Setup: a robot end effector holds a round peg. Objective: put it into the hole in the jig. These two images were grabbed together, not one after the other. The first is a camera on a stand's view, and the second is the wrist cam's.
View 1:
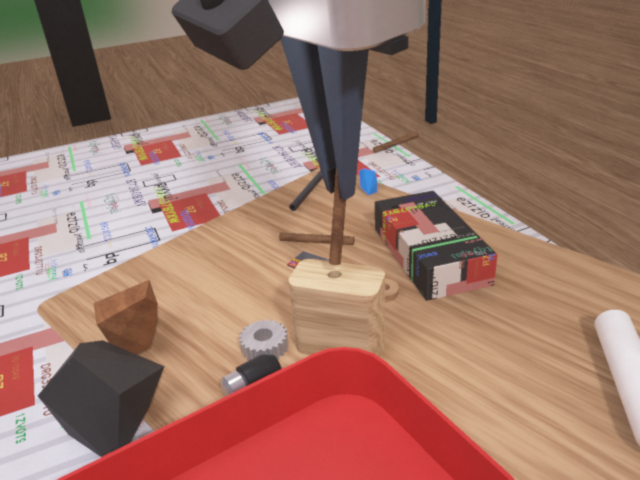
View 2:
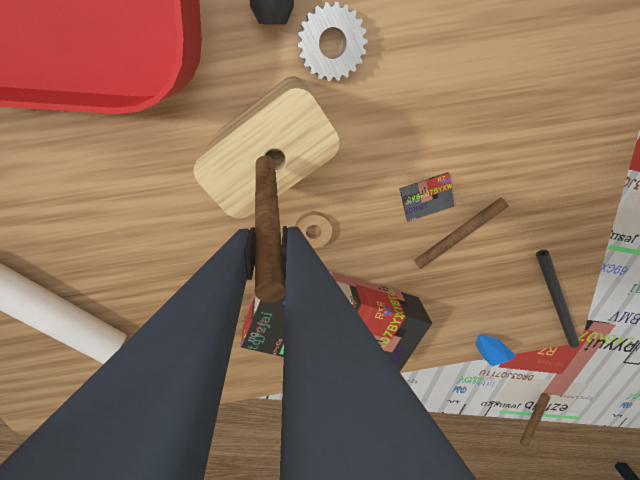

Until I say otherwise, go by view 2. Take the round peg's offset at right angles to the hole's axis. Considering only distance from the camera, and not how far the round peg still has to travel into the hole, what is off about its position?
It is too close to the camera
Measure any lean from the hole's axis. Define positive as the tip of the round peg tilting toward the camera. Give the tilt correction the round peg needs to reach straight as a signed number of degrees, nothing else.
-11
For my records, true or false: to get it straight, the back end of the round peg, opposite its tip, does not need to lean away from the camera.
True
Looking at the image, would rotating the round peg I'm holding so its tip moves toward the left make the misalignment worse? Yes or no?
Yes
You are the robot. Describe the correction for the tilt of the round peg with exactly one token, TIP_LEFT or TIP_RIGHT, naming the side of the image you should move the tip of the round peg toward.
TIP_RIGHT
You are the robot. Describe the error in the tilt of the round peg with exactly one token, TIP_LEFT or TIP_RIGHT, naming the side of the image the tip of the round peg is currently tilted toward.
TIP_LEFT
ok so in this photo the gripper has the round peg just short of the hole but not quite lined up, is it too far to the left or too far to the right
too far to the left
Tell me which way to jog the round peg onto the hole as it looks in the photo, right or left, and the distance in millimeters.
Right, 4 millimeters
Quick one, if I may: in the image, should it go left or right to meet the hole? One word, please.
right
